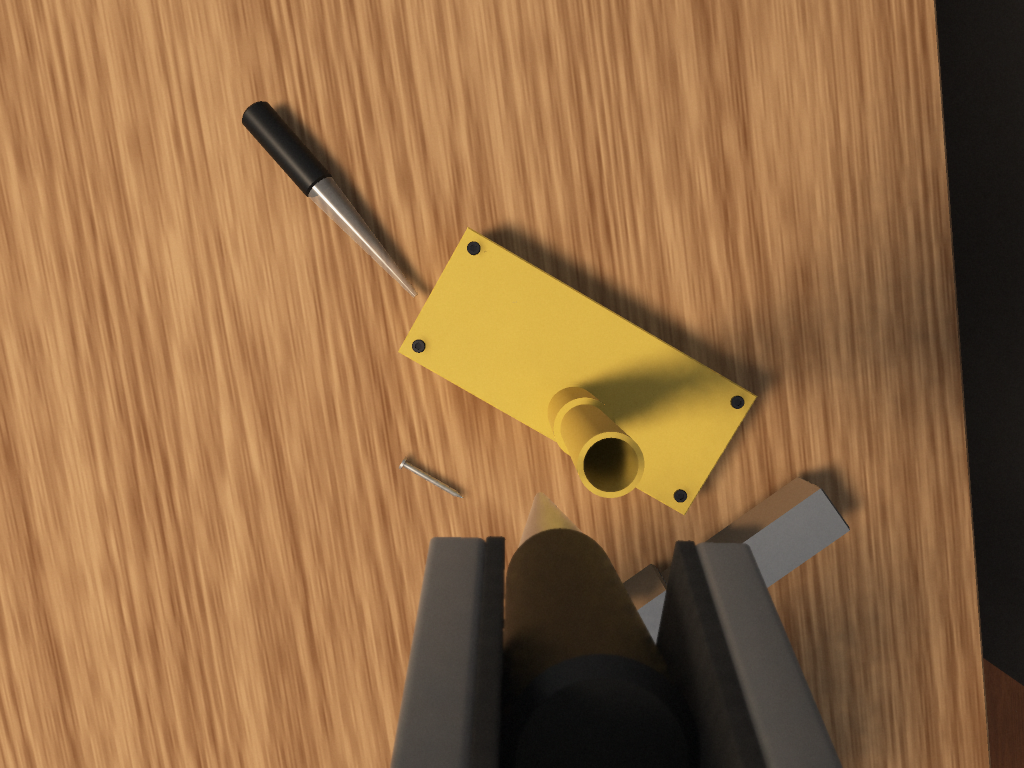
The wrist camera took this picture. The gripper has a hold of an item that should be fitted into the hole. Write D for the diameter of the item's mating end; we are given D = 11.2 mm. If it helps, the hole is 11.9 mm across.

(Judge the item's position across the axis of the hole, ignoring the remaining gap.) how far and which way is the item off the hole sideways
16 mm left
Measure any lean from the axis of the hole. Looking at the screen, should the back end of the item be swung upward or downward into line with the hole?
downward
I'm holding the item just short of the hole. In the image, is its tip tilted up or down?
Down
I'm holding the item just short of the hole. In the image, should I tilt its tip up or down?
Up
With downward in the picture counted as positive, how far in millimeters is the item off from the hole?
+4 mm
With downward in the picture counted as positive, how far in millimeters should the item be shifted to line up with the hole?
-4 mm
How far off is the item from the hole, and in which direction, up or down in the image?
4 mm down
